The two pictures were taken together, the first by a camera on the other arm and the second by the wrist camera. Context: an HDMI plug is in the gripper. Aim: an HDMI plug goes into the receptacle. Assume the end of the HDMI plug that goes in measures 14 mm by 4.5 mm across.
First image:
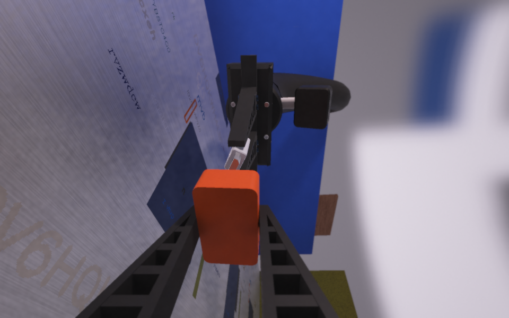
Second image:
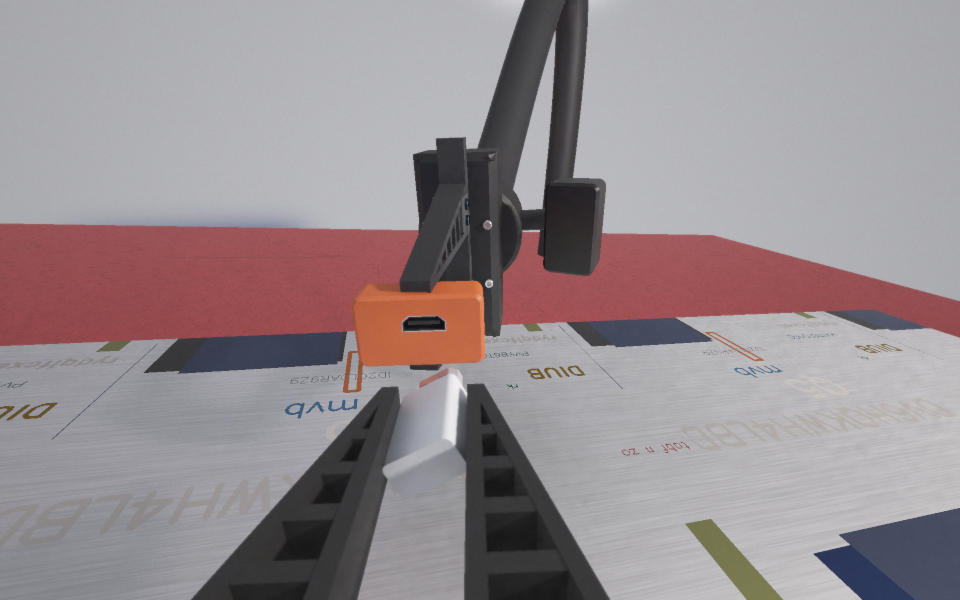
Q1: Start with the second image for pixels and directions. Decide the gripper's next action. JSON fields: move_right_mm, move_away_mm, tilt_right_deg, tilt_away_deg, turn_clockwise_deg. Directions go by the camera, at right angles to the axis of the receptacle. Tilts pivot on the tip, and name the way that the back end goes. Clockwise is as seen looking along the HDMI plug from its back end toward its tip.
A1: {"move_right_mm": -8.1, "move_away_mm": -5.5, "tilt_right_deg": 0, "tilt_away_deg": 0, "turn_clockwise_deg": 27}
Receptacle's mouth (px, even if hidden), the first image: (239, 204)
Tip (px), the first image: (232, 168)
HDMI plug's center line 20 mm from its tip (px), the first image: (237, 154)
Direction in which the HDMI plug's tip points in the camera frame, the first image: [-0.07, 0.45, -0.89]
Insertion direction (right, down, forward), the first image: [-0.07, 0.45, -0.89]
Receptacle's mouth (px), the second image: (423, 323)
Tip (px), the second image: (438, 380)
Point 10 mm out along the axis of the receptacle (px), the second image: (420, 335)
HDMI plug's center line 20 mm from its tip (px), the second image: (432, 422)
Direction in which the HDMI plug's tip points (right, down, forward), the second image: [-0.02, -0.34, 0.94]
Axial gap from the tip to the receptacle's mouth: 25.8 mm
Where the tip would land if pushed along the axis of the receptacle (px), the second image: (443, 341)
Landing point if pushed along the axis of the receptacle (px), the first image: (224, 193)
